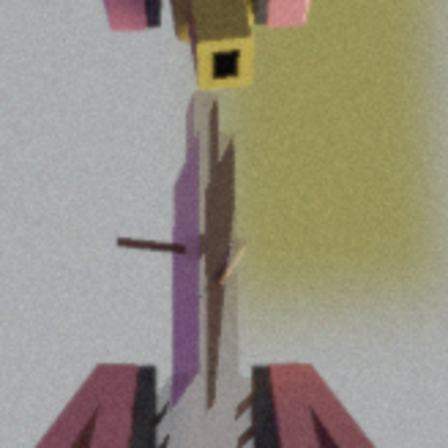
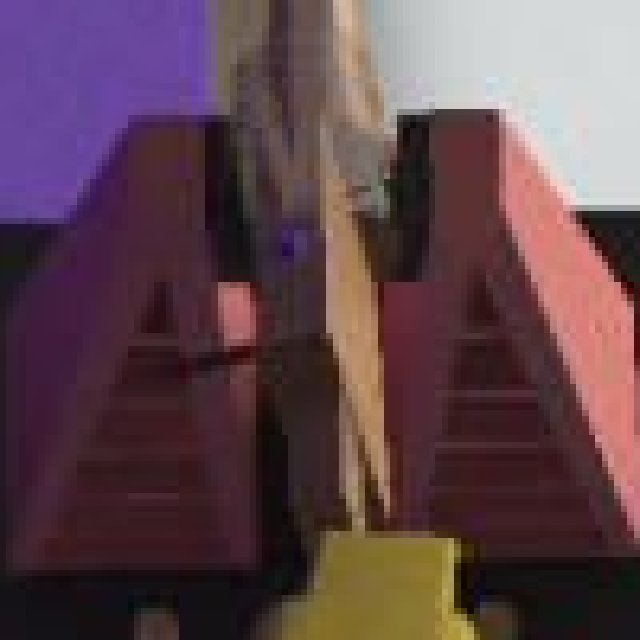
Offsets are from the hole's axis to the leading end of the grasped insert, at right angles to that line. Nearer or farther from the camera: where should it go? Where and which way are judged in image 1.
nearer
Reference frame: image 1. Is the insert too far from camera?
Yes
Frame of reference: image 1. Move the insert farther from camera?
No
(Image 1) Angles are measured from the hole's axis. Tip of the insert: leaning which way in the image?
Right
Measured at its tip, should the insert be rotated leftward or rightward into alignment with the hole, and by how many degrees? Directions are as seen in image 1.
Leftward, 8°
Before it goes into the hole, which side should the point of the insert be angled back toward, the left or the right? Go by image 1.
It should be angled back toward the left.
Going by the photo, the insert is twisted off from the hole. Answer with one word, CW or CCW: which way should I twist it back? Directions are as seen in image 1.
CCW
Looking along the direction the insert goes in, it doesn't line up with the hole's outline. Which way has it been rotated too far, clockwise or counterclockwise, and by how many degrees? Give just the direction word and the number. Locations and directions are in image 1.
clockwise 15
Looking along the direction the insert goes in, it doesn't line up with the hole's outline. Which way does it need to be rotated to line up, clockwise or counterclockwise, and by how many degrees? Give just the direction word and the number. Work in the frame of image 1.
counterclockwise 15
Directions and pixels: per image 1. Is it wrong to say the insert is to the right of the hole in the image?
Yes
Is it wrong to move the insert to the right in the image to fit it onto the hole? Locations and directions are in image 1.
No
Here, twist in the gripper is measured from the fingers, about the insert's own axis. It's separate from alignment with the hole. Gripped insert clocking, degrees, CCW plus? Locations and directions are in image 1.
-15°
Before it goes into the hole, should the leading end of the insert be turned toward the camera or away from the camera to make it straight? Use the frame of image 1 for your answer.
away
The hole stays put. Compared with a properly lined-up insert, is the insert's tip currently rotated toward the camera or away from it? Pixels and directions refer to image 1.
The tip is rotated 6° toward the camera.
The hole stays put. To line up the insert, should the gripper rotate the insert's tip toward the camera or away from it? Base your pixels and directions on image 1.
Rotate the tip 6° away from the camera.
